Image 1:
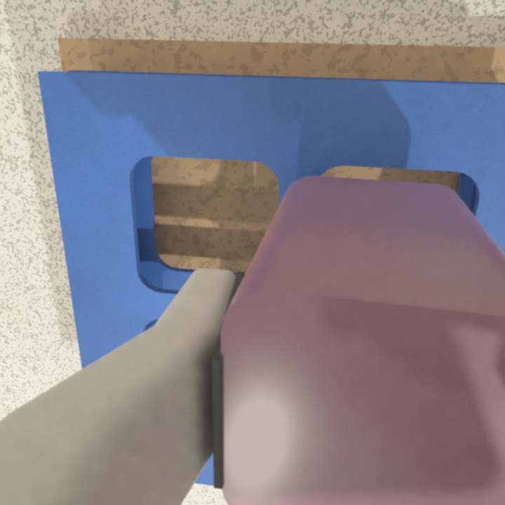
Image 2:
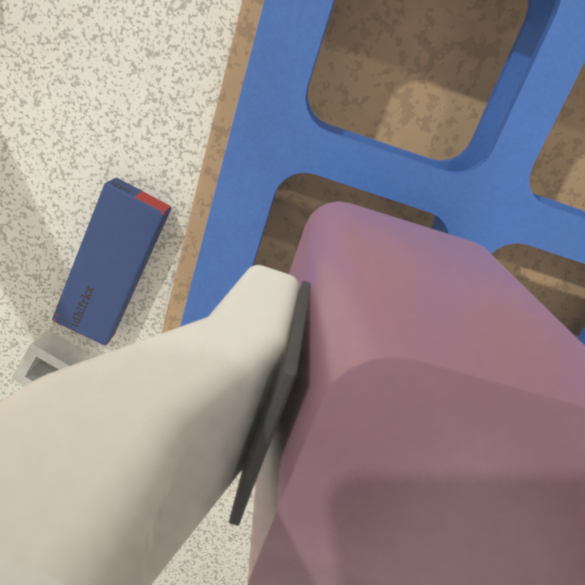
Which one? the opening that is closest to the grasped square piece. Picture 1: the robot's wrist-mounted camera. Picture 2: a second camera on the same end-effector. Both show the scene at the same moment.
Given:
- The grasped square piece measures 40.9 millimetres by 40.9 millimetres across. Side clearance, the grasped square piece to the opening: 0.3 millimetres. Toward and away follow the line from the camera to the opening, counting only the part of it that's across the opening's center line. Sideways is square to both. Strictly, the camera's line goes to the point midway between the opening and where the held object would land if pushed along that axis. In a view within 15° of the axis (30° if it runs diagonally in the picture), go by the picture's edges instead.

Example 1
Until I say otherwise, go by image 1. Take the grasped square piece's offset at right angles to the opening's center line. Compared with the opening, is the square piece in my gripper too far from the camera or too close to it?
It's too close to the camera.

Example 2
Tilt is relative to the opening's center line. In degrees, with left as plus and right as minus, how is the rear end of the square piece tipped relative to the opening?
+3.6°

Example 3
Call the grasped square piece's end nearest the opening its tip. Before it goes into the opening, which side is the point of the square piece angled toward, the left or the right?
It's angled toward the right.

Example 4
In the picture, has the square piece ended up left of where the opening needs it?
Yes
